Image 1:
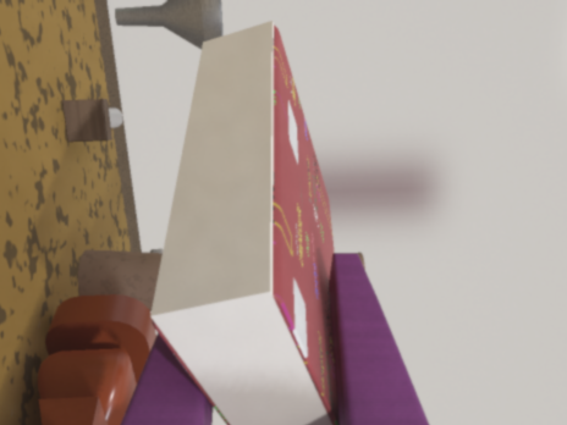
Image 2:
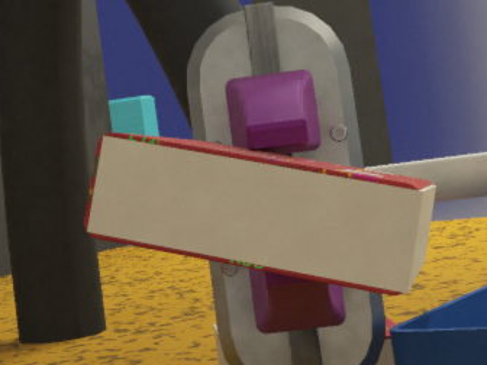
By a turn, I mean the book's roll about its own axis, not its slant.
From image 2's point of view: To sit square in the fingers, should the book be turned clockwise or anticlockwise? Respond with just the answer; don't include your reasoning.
Anticlockwise
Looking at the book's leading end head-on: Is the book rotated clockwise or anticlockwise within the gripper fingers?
Clockwise
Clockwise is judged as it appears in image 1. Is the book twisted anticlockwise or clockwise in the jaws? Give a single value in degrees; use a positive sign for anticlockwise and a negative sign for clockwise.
17
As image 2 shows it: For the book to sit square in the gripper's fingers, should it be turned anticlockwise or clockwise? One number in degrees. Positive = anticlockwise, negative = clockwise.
17
